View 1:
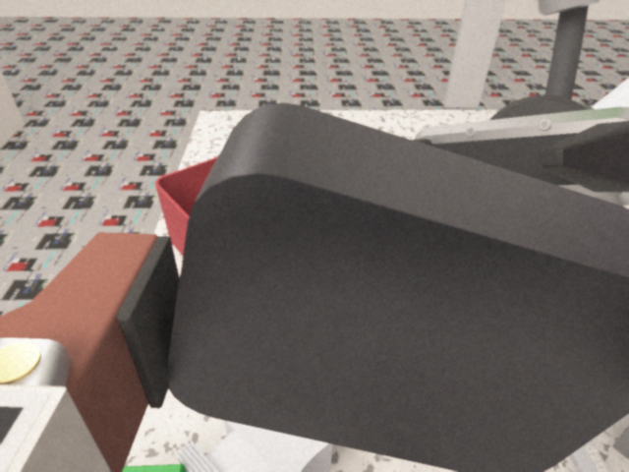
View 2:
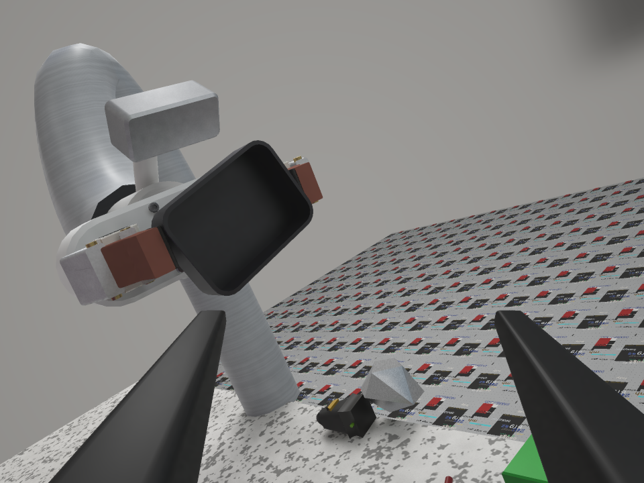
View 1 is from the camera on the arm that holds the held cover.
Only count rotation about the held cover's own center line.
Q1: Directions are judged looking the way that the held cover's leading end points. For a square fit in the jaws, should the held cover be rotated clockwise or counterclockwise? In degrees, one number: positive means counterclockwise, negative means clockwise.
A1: +16
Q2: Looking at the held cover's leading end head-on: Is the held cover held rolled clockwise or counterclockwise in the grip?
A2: Counterclockwise
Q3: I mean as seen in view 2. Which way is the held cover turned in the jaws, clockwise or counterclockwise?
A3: Counterclockwise
